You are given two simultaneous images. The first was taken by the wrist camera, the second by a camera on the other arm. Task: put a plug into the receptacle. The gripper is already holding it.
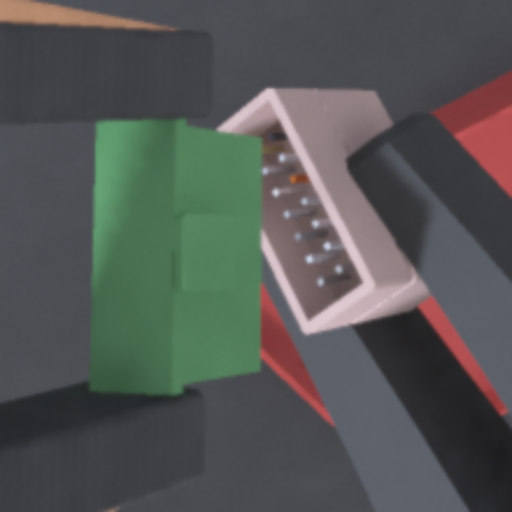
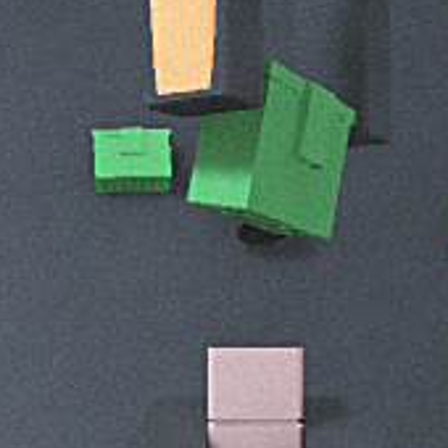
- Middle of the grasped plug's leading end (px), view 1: (227, 252)
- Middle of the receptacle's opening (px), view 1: (288, 208)
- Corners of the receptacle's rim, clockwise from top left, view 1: (218, 140), (269, 99), (363, 283), (307, 321)
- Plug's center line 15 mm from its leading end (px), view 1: (152, 252)
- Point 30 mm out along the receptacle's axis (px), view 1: (114, 225)
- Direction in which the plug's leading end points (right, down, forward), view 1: [0.43, 0.18, 0.88]
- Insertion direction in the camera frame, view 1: [0.57, 0.08, 0.82]
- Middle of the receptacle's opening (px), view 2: (253, 347)
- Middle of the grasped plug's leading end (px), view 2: (262, 223)
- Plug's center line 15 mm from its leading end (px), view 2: (282, 111)
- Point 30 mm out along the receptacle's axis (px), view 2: (253, 124)
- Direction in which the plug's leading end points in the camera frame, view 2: [-0.18, 0.98, -0.12]
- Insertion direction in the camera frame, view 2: [0.00, 0.99, -0.13]
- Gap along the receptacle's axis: 16 mm
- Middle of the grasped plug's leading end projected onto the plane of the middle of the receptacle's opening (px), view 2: (262, 347)
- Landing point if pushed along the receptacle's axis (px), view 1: (312, 240)

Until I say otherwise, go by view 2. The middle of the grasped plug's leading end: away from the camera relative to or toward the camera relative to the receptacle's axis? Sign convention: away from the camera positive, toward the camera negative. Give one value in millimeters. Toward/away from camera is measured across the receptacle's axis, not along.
-5

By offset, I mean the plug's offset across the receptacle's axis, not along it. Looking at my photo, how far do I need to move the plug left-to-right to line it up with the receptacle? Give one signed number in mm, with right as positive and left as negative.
-1 mm

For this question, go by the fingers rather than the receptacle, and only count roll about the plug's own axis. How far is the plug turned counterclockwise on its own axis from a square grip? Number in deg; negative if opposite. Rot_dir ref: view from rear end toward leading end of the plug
4

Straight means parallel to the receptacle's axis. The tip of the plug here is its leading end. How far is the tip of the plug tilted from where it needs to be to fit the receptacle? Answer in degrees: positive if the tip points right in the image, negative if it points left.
-10°

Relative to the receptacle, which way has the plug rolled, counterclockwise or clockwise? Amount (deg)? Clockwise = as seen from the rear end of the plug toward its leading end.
Clockwise, 30 degrees

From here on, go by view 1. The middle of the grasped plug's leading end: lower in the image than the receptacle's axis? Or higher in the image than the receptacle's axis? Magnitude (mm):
Lower, 4 mm
